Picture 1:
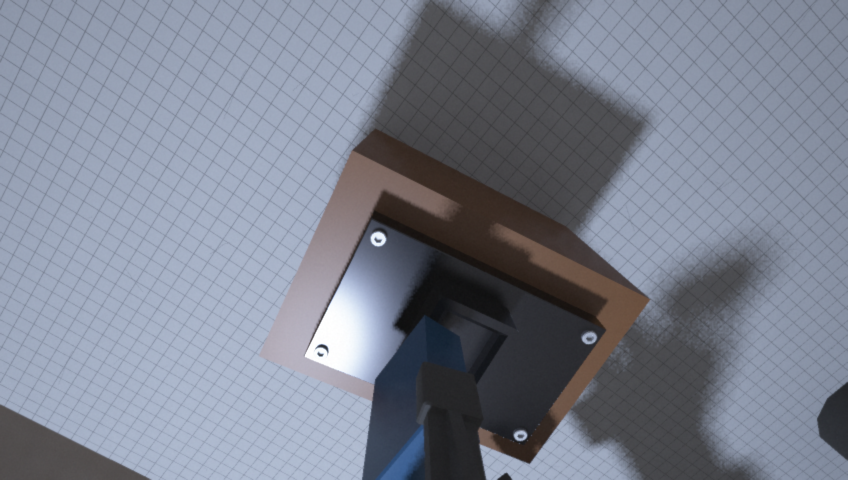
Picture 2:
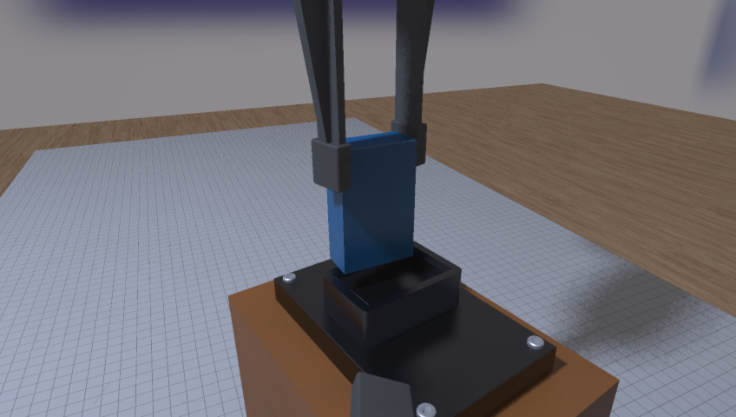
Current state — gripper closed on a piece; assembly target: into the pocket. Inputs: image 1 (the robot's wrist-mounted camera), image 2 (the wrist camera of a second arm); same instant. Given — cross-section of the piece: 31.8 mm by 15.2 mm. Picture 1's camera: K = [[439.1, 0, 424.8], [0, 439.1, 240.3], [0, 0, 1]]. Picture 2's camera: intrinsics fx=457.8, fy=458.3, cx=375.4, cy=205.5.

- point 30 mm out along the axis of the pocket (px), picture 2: (393, 203)
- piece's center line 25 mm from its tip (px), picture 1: (417, 403)
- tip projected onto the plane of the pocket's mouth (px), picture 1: (416, 355)
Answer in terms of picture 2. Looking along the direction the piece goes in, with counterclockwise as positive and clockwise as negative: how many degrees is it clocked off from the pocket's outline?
-8°
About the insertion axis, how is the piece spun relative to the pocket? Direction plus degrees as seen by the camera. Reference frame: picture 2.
CW 8°
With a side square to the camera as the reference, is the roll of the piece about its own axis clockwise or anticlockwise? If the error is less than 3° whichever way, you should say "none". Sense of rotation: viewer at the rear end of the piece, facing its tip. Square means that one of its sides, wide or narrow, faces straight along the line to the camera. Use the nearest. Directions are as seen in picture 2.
anticlockwise
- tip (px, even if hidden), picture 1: (416, 357)
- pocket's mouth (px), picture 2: (392, 271)
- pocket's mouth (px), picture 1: (449, 367)
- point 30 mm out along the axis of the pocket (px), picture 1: (457, 425)
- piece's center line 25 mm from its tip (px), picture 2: (371, 203)
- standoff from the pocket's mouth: 0.7 mm
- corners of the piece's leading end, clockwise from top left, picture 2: (332, 259), (394, 242), (410, 256), (345, 274)
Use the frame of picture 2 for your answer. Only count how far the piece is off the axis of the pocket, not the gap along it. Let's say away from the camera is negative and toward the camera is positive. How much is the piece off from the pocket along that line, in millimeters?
-9.8 mm
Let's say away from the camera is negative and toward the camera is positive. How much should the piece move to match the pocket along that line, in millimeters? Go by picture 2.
+9.8 mm
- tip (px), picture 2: (371, 257)
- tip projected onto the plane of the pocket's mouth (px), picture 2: (371, 259)
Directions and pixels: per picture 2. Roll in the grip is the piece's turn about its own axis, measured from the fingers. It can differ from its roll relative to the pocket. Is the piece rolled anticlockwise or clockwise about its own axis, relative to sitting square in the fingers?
clockwise
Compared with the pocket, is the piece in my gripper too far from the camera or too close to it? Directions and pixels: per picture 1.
It's too close to the camera.
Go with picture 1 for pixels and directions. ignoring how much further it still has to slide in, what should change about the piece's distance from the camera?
make it farther
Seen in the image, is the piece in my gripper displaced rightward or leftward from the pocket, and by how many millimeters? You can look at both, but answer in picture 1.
Leftward, 11.7 mm
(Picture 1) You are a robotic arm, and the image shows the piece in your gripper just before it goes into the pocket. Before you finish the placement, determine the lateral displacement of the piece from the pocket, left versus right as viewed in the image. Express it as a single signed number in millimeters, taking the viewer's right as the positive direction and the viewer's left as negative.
-11.7 mm
